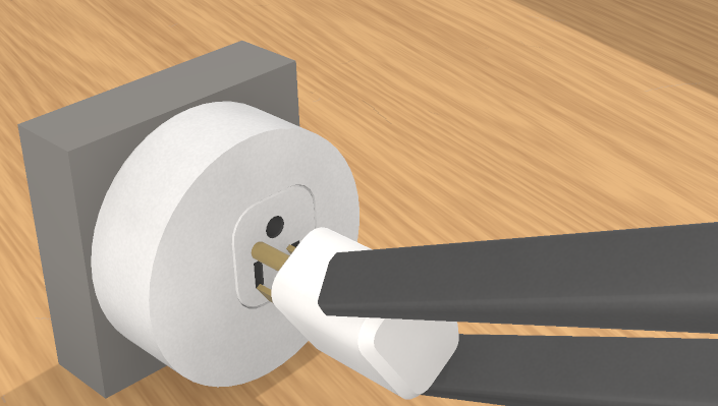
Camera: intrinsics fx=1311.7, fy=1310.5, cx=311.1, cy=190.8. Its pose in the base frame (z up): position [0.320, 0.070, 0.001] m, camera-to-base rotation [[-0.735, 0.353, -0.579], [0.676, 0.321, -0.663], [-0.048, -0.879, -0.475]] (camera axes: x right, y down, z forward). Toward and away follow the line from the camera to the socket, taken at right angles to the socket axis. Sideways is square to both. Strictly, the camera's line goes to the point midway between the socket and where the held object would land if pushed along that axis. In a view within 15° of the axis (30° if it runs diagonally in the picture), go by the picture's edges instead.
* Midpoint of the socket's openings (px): [276, 247]
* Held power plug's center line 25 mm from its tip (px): [335, 297]
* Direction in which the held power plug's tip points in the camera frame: [-0.67, -0.30, 0.68]
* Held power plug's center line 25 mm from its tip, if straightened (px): [336, 298]
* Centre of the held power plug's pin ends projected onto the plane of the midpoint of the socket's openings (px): [267, 261]
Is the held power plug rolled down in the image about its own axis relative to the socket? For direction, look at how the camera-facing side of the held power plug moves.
Yes
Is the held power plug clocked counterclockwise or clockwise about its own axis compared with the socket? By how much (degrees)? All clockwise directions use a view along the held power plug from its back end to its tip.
33 degrees counterclockwise
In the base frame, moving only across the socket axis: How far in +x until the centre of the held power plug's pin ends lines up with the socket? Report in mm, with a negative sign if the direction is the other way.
-3.2
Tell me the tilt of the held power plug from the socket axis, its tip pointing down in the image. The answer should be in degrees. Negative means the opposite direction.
1
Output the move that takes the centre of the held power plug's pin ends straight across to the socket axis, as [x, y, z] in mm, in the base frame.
[-3.2, 0.0, 2.8]
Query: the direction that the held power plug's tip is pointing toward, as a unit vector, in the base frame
[0.00, -1.00, -0.02]
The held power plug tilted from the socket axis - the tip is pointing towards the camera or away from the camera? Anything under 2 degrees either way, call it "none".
none
